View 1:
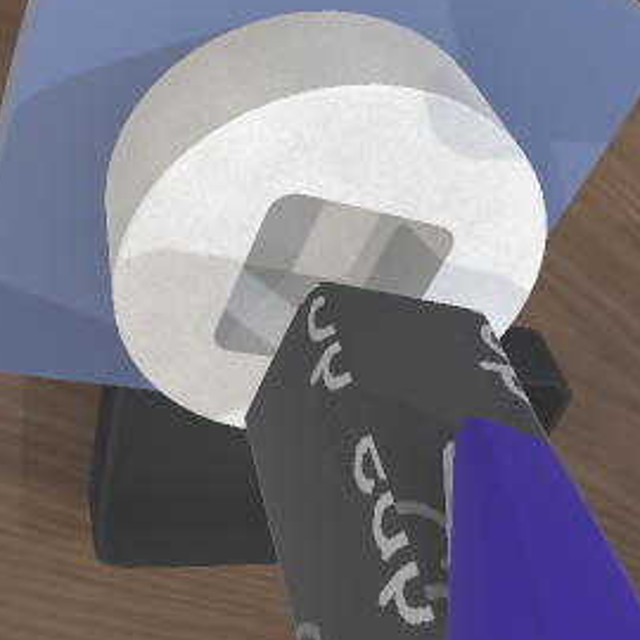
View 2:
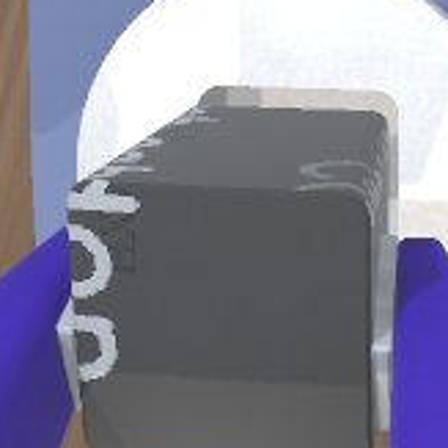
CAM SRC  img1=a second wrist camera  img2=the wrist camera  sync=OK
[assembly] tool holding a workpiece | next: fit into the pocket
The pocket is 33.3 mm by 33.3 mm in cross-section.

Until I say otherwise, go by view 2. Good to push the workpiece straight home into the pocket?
Yes. It's lined up and straight, so slide it straight in.
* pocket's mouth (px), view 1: [333, 289]
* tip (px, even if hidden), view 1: [363, 367]
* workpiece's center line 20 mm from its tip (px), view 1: [399, 468]
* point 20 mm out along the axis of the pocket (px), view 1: [363, 374]
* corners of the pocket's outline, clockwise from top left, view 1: [277, 188], [462, 231], [377, 371], [207, 348]
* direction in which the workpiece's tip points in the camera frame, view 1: [-0.27, -0.74, 0.61]
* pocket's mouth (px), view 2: [297, 188]
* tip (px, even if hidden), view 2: [286, 209]
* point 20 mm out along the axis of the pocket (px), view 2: [281, 218]
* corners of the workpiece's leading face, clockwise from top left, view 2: [187, 107], [386, 113], [385, 307], [192, 299]
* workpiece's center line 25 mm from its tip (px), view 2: [260, 256]
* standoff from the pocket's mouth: 17.9 mm
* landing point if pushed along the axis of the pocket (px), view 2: [300, 183]
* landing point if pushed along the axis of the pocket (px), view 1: [336, 292]
